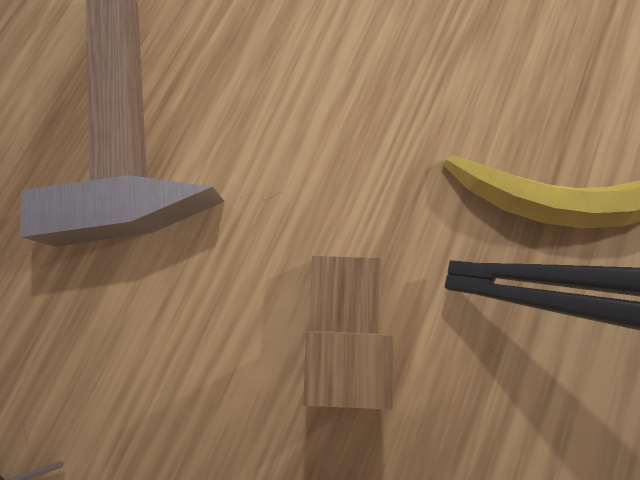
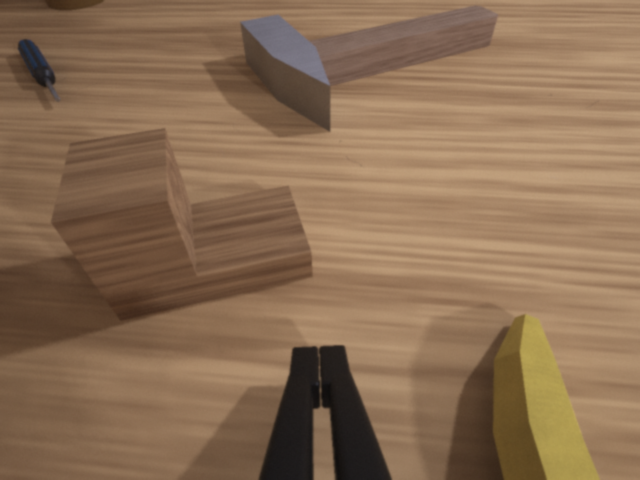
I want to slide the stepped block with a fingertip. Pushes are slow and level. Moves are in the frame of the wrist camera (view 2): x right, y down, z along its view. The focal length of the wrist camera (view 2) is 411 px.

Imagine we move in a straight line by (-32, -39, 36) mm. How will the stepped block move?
It slides, and turns counterclockwise by about 25° (seen from above).

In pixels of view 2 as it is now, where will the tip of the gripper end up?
(244, 240)

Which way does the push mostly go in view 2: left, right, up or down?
up

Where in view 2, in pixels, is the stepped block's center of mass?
(175, 230)
